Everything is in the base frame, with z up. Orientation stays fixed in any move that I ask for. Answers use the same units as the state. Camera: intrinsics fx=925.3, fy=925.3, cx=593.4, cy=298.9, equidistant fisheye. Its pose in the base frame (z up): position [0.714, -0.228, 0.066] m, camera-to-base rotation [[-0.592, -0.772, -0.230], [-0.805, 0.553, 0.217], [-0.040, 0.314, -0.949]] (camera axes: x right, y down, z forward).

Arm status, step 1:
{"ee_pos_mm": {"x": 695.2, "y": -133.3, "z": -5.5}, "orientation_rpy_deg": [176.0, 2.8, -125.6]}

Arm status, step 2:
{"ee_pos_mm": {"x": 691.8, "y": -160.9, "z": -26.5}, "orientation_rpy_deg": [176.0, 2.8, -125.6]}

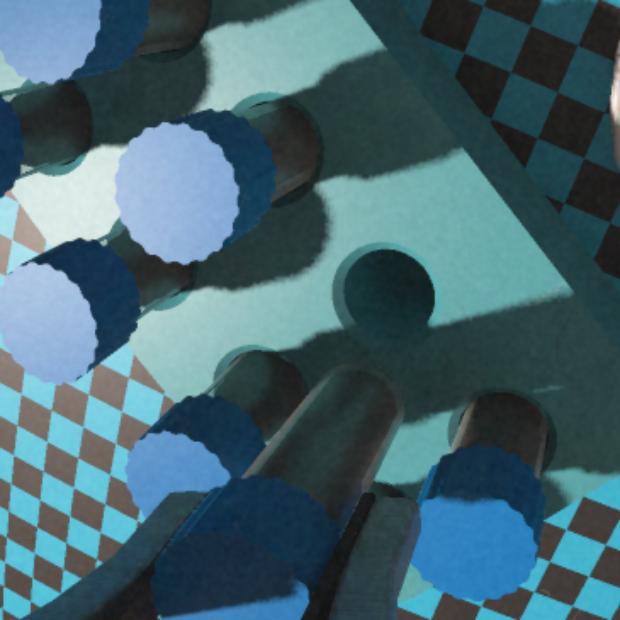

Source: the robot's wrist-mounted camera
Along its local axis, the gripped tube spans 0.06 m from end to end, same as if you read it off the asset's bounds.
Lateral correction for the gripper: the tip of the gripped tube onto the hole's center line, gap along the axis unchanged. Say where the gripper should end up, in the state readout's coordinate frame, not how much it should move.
{"x": 701.8, "y": -172.4, "z": -26.5}
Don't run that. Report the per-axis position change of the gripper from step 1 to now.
{"x": -3.4, "y": -27.6, "z": -21.0}
